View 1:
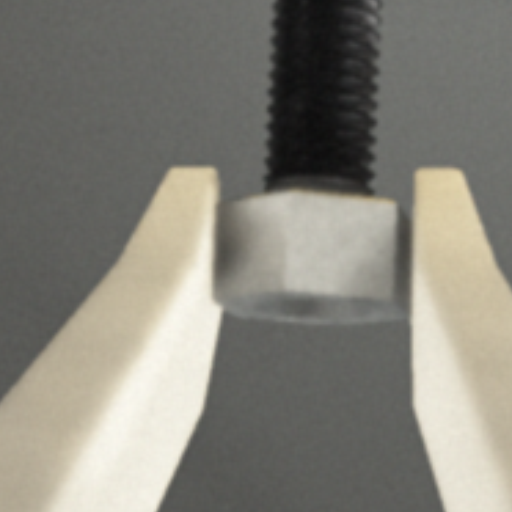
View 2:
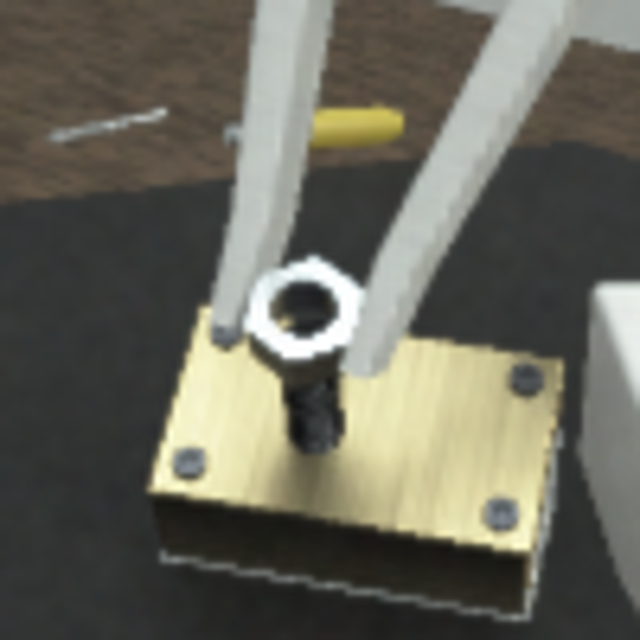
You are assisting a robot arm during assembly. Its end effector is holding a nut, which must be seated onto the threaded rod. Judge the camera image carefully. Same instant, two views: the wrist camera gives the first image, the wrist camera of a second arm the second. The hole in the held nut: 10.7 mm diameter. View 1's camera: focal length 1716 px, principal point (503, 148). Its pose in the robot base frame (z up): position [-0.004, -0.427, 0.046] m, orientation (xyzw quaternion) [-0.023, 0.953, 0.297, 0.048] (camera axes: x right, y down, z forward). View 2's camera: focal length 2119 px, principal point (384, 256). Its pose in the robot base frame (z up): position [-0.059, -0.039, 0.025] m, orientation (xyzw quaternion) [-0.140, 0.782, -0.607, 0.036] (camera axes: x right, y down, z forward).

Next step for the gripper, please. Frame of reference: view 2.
It's lined up and straight, so slide it straight on.
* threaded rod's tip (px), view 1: (318, 196)
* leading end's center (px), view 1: (317, 213)
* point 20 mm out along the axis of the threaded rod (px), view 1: (307, 425)
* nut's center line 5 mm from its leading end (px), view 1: (314, 269)
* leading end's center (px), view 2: (307, 338)
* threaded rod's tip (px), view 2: (307, 343)
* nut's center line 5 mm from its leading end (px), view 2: (305, 321)
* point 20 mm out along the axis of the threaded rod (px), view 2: (301, 271)
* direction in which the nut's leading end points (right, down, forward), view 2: [0.02, 0.57, 0.82]
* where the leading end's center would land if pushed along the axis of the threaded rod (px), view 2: (307, 344)
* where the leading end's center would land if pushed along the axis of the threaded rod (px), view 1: (318, 196)

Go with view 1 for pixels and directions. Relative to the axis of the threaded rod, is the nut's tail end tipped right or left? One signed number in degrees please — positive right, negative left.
0

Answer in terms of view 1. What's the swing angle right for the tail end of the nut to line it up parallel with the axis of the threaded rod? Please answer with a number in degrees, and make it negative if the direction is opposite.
0
